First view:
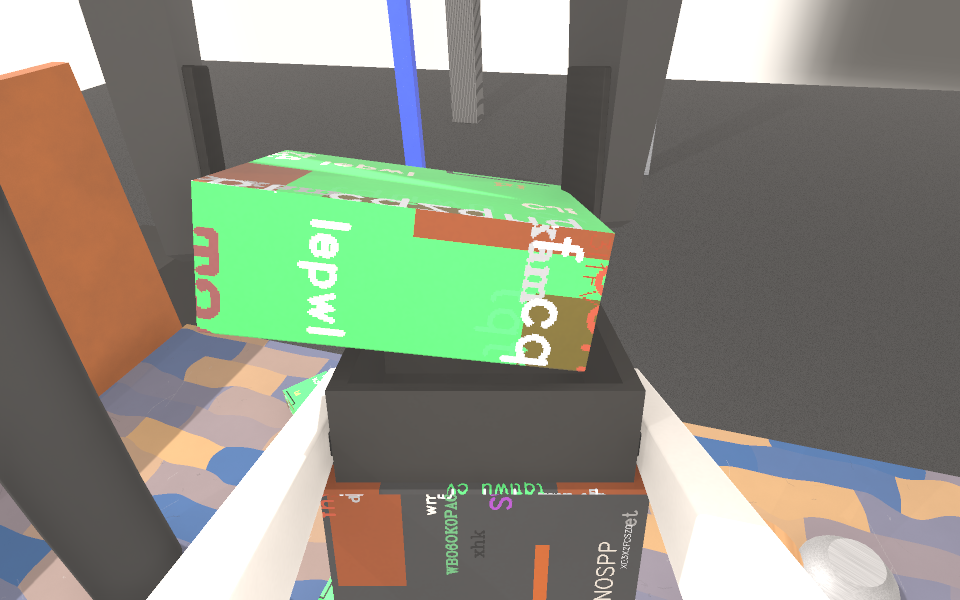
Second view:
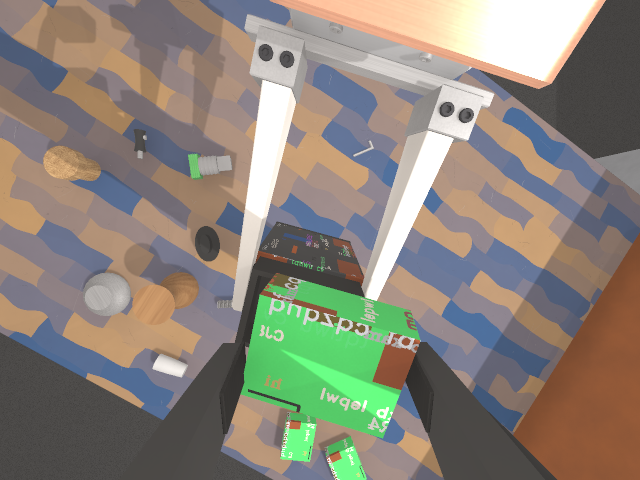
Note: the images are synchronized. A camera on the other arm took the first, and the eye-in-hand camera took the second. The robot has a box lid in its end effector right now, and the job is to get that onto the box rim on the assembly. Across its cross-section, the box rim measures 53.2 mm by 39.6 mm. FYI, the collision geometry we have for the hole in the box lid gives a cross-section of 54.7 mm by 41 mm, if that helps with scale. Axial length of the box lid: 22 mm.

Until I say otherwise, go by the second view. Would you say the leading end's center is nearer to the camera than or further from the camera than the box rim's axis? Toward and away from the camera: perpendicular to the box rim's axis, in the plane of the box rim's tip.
Further

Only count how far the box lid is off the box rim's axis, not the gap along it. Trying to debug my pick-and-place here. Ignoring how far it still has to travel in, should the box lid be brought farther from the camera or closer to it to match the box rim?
Closer

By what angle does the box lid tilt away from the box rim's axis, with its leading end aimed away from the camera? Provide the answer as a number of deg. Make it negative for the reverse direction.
-1

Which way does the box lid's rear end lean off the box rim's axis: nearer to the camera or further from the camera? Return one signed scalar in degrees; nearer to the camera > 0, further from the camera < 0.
-1

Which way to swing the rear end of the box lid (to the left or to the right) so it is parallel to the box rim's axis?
Right

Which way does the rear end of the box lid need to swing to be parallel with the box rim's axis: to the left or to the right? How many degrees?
8° right

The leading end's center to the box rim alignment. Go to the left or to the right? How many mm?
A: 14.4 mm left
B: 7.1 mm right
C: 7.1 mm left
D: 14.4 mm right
A

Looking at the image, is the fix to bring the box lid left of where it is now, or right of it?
The fix is to bring it left.

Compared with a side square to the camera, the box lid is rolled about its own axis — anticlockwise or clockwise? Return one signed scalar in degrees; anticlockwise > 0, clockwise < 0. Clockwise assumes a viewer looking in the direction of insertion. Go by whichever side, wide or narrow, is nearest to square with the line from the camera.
-5

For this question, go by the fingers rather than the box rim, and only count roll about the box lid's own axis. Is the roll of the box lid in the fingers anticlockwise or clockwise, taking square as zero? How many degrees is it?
14° clockwise

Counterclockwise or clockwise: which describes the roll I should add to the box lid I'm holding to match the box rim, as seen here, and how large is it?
Clockwise, 2°.

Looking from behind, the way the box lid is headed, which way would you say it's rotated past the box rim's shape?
Counterclockwise.
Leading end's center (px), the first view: (408, 301)
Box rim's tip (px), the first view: (484, 337)
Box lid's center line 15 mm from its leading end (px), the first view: (415, 225)
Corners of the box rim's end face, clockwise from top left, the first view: (368, 300), (598, 300), (645, 390), (324, 390)
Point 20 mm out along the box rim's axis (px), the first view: (484, 240)
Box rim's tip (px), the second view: (298, 321)
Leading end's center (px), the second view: (329, 336)
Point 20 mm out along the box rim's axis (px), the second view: (295, 346)
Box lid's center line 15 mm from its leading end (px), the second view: (325, 356)
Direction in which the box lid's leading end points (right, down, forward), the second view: [0.13, -0.25, 0.96]
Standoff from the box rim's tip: 8.3 mm
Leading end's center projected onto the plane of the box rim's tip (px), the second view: (329, 326)
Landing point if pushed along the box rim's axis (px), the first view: (410, 340)
